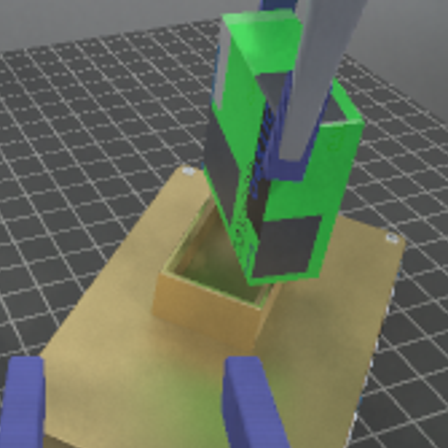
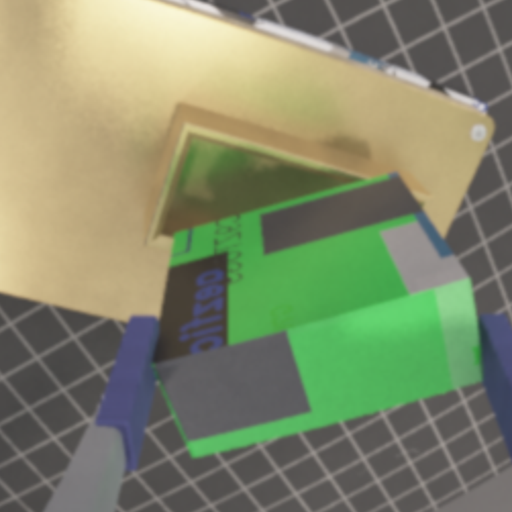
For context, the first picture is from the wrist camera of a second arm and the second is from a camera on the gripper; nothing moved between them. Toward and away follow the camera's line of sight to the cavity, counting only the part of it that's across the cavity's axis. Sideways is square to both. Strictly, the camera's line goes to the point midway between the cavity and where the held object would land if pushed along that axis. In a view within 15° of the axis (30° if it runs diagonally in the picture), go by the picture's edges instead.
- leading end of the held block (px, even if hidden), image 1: (255, 220)
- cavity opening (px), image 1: (243, 230)
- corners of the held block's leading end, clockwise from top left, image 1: (203, 169), (260, 163), (314, 277), (250, 285)
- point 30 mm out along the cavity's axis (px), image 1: (262, 155)
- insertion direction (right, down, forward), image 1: [-0.08, 0.76, 0.64]
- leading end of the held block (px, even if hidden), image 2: (296, 240)
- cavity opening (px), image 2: (292, 221)
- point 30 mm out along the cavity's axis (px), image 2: (317, 279)
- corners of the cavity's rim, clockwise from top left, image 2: (193, 140), (417, 206), (377, 291), (160, 238)
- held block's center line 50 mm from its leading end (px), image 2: (318, 346)
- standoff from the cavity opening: 4.7 mm
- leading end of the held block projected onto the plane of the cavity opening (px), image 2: (293, 232)
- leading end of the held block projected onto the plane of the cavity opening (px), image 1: (252, 231)

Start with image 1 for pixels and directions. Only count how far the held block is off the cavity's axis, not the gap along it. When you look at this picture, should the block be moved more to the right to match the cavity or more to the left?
left

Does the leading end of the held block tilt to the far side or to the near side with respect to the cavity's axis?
far side

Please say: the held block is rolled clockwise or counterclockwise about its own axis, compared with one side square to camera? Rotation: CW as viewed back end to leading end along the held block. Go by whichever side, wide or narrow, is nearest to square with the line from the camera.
counterclockwise

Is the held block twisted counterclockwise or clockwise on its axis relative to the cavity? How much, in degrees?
counterclockwise, 35°

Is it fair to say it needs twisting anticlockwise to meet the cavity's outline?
No

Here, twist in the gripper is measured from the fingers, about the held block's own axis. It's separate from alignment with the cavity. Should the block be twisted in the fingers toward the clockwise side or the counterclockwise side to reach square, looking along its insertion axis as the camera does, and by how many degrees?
the clockwise side, 15 degrees
